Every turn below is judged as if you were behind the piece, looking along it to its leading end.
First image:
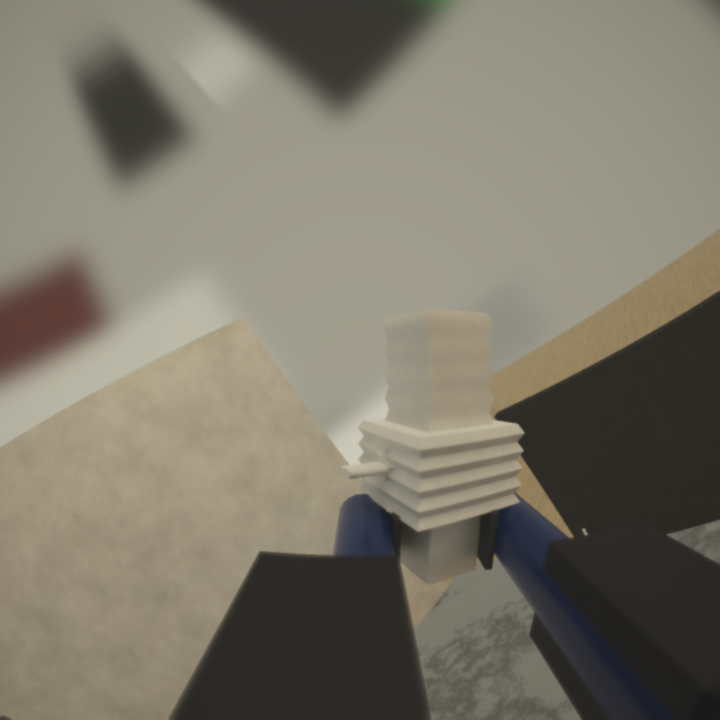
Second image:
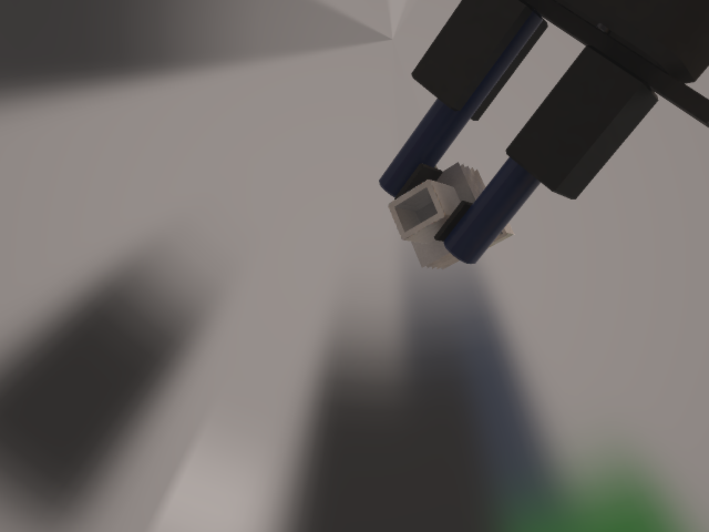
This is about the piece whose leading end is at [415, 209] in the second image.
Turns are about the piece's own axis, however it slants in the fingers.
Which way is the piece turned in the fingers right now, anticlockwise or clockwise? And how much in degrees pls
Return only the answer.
23 degrees anticlockwise
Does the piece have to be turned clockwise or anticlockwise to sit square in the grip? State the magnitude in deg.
23 degrees clockwise
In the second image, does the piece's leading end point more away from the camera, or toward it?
Toward
